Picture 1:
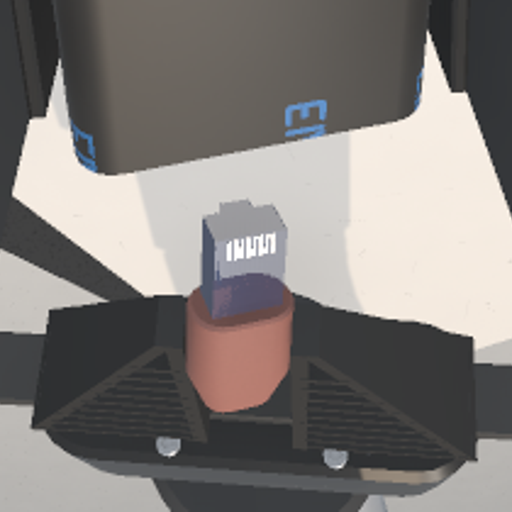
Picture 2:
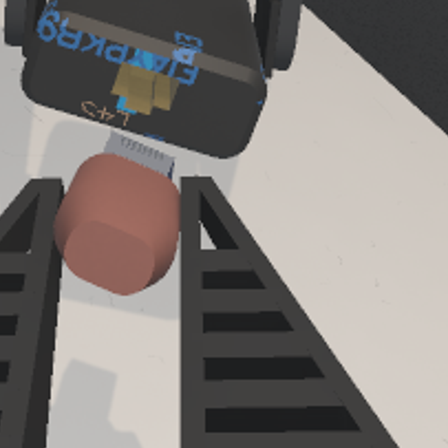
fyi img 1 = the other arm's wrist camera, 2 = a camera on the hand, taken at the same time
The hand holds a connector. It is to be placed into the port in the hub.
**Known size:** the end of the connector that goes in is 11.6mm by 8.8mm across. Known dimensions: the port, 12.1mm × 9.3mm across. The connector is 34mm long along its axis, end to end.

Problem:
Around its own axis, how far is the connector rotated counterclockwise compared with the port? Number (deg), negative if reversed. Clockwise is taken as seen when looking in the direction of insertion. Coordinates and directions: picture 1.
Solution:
-4
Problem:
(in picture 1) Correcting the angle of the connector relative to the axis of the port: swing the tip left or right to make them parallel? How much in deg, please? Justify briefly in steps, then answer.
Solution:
Tip at (245, 221)
30 mm back along its center line: (237, 372)
If it were straight, that would be at (247, 344)
The difference has a component of 10.9 px left
At about 6.0 px/mm, that's 10.9 / 6.0 = 1.8 mm
Its rear end leans asin(1.8 / 30) = 3° that way, so its tip points right
Answer: 3° left
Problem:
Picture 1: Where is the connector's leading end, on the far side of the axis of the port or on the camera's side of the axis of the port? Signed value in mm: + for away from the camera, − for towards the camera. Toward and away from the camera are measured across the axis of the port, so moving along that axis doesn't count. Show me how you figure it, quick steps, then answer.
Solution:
Picture 1: tip at (245, 221), port at (245, 113)
Picture 2: tip at (136, 161), port at (145, 86)
Let g be the gap along the axis, d the offset away from picture 1's camera, and s the offset to the right in picture 1
s ≈ -0.4 mm
In picture 1 it looks 16.5 mm out along the axis: 0.73 g - 0.68 d = 16.5
In picture 2 it looks 12.5 mm out along the axis: 0.45 g + 0.89 d - 0.01 s = 12.5
Solving: g = 24.3 mm, d = 1.8 mm
Answer: +1.8
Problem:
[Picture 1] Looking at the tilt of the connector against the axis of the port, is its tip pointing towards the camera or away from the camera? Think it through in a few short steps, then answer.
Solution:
Tip at (245, 221)
30 mm back along its center line: (237, 372)
If it were straight, that would be at (247, 344)
The difference has a component of 29.9 px towards the camera
At about 5.26 px/mm, that's 29.9 / 5.26 = 5.7 mm
Its rear end leans asin(5.7 / 30) = 11° that way, so its tip points away from the camera
Answer: away
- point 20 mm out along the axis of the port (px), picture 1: (247, 211)
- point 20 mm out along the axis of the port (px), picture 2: (140, 139)
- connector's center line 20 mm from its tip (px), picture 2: (122, 211)
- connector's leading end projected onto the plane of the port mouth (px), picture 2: (143, 94)
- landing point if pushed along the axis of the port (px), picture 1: (242, 104)
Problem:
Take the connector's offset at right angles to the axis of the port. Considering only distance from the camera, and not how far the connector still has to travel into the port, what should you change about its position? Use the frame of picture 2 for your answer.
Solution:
Move it closer to the camera
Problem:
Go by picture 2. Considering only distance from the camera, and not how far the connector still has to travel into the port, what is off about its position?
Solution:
It is too far from the camera
